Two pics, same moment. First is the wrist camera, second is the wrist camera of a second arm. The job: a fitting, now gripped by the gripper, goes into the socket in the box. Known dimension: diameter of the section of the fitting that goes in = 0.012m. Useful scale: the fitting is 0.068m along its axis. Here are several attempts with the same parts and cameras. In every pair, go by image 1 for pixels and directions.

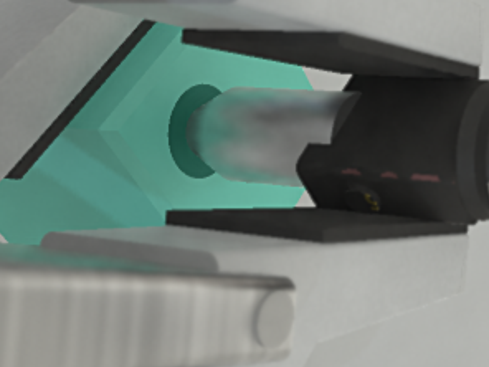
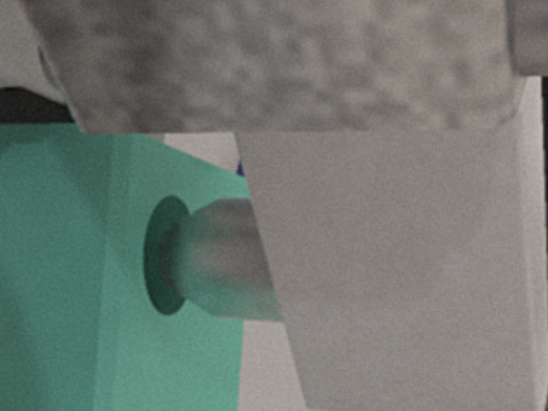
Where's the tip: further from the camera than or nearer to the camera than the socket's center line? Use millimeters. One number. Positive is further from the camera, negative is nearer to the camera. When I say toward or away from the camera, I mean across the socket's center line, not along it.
0.0
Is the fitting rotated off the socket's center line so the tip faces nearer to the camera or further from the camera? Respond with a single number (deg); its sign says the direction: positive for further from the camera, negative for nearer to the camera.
0.0
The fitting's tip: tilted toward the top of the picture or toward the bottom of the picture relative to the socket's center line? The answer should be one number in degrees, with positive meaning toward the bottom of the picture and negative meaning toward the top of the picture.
0.0

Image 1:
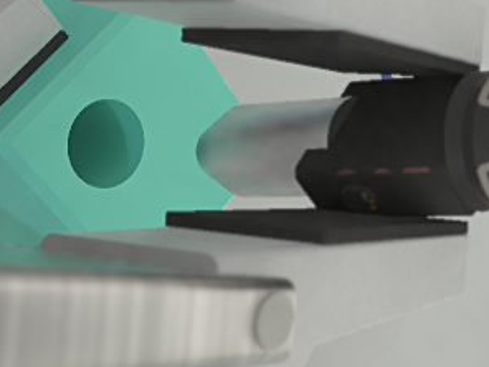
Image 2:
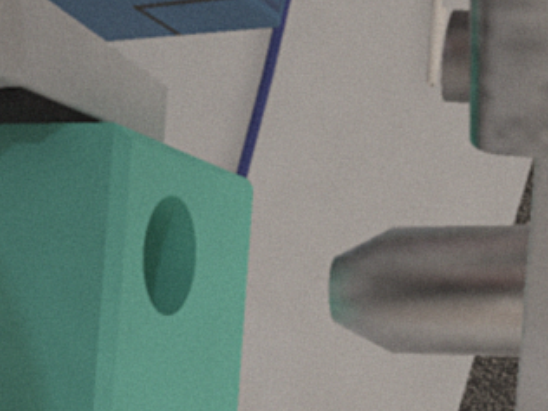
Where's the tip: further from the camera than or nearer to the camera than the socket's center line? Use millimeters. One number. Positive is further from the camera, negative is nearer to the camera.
3.3
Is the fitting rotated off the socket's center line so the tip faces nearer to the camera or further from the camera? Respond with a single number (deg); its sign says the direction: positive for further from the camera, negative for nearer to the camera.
-0.7
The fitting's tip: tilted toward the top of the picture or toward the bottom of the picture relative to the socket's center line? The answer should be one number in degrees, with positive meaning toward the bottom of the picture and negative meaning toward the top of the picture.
5.1

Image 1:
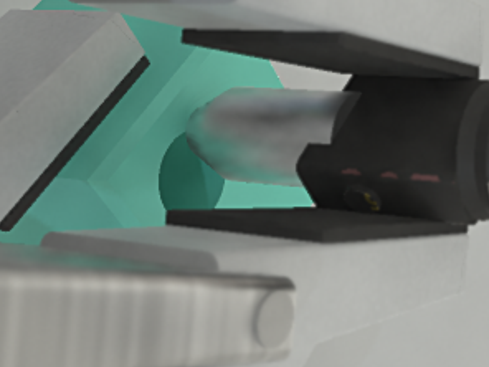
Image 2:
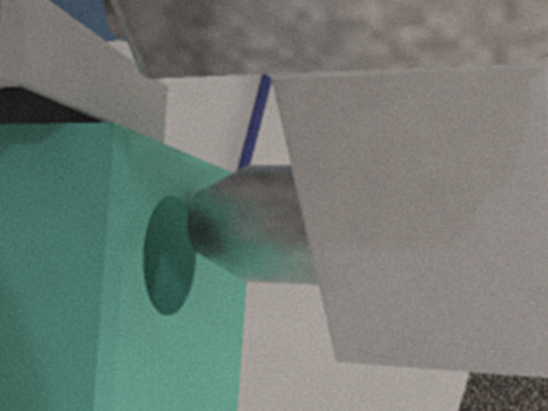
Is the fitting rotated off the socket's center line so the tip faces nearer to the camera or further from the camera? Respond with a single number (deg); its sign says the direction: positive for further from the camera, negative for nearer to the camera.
0.0
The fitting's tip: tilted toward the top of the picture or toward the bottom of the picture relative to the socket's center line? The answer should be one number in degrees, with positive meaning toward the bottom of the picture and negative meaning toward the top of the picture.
0.5
